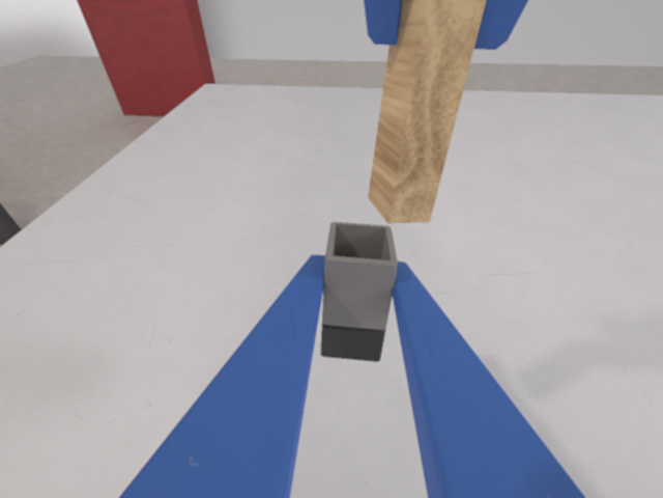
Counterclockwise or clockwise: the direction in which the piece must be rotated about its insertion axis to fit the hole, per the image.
clockwise
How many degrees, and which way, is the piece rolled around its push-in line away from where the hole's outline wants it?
16° counterclockwise.
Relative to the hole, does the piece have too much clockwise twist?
No.
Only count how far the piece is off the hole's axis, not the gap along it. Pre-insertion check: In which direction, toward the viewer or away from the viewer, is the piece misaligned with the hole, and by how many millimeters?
Toward the viewer, 14 mm
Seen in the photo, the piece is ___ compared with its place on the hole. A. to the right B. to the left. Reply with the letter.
A
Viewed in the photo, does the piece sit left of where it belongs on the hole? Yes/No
No
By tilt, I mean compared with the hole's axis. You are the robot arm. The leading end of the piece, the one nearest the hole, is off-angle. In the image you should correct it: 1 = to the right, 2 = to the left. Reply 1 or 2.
1
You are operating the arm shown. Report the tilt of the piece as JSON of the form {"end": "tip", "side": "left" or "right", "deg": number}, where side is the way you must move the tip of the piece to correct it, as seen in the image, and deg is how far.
{"end": "tip", "side": "right", "deg": 2}
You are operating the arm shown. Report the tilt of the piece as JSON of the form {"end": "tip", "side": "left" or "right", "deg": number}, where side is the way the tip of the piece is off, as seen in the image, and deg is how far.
{"end": "tip", "side": "left", "deg": 2}
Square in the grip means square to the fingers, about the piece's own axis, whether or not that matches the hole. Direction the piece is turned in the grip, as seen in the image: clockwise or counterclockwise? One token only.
counterclockwise
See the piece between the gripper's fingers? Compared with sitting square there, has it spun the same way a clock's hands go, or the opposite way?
It has spun the opposite way to a clock's hands, by 24°.
